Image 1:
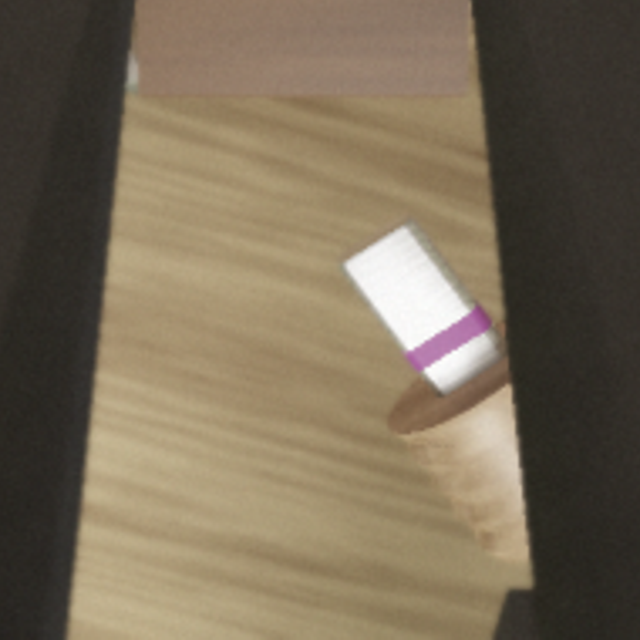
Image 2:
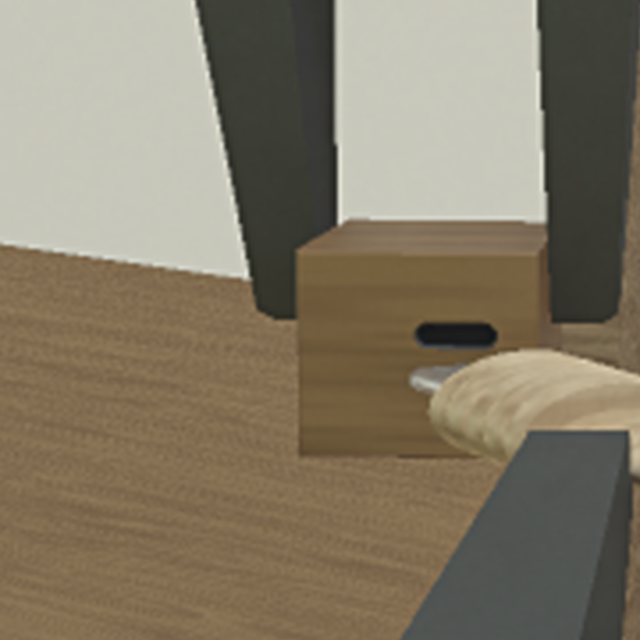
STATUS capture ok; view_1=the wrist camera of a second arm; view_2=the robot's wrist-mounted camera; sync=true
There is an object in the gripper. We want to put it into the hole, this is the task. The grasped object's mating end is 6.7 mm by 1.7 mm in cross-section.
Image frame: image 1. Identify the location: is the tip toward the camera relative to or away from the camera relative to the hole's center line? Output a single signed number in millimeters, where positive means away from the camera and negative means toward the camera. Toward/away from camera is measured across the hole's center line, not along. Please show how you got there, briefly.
Image 1: tip at (373, 238), hole at (352, 48)
Image 2: tip at (446, 375), hole at (455, 335)
Let g be the gap along the axis, d the offset away from image 1's camera, and s the offset to the right in image 1
s ≈ 1.5 mm
In image 1 it looks 13.3 mm out along the axis: 0.9 g - 0.45 d = 13.3
In image 2 it looks 3.0 mm out along the axis: 0.24 g + 0.73 d - 0.64 s = 3.0
Solving: g = 15.0 mm, d = 0.5 mm
So: 0.5
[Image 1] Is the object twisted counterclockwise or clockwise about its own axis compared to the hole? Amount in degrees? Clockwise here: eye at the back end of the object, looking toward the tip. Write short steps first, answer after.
Across its tip, its midline runs from (335, 262) to (411, 214)
Matched to the hole, that would run from (335, 261) to (411, 214)
So it's rolled about 1° clockwise
So: Clockwise, 1°
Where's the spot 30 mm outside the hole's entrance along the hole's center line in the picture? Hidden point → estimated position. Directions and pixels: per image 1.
(350, 423)
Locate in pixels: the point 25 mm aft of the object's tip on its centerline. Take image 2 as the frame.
(602, 431)
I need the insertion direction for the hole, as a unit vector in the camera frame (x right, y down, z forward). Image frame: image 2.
[0.02, -0.10, 0.99]
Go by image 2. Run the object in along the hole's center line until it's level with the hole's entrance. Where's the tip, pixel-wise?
(473, 340)
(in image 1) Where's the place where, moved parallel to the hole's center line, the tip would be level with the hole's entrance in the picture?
(375, 45)
